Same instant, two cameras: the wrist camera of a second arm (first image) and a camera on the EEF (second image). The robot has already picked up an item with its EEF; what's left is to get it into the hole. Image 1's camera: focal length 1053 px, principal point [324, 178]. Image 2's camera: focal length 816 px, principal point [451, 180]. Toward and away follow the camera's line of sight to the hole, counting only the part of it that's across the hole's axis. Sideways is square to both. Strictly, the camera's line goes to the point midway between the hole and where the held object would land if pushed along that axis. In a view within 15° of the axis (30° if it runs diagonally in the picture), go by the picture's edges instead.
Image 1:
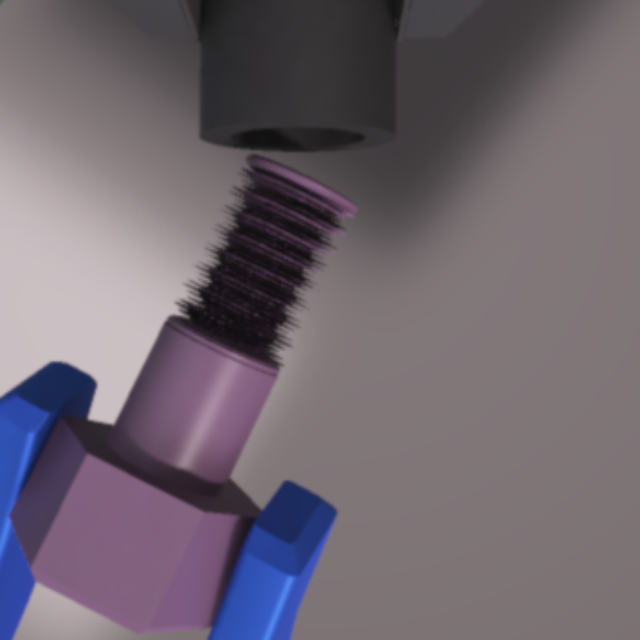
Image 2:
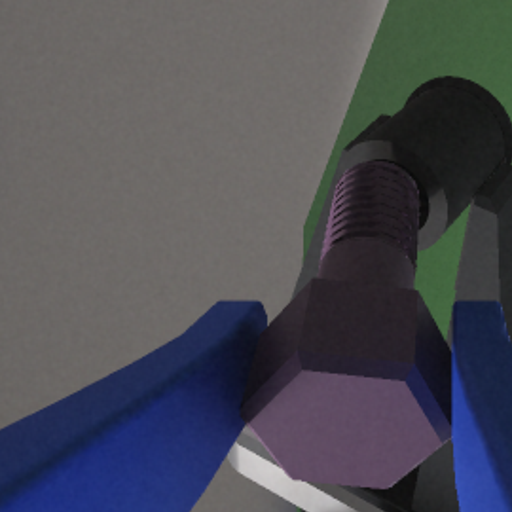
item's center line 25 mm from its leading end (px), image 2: [365, 284]
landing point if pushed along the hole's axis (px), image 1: [303, 142]
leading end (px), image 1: [303, 180]
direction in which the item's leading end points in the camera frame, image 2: [0.00, -0.56, 0.83]
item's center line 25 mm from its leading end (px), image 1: [215, 361]
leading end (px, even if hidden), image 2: [377, 194]

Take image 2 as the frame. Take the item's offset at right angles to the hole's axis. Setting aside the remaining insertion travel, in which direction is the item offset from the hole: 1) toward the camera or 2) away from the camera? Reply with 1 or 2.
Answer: 1

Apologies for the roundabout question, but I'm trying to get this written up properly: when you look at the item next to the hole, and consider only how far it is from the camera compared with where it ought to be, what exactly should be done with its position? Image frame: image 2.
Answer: Move it farther from the camera

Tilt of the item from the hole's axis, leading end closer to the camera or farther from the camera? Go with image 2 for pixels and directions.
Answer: farther
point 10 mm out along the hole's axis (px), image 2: [364, 223]

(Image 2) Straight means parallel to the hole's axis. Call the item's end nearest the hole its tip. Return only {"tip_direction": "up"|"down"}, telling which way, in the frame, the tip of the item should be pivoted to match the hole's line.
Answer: {"tip_direction": "down"}

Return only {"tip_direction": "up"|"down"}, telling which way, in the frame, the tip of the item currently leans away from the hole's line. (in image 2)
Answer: {"tip_direction": "up"}
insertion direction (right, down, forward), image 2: [0.43, -0.44, 0.79]
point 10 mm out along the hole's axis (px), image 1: [297, 219]

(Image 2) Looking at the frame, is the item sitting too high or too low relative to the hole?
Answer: Too high

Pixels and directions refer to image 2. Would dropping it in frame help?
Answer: Yes
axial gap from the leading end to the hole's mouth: 4.8 mm
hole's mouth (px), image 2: [390, 198]
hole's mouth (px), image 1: [298, 138]
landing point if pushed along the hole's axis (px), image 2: [390, 183]

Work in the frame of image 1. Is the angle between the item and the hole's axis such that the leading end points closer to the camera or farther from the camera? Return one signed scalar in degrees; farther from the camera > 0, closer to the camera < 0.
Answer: -1

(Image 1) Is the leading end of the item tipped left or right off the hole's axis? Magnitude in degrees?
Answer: 26° right

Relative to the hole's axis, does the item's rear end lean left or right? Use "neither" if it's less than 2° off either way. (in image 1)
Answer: left
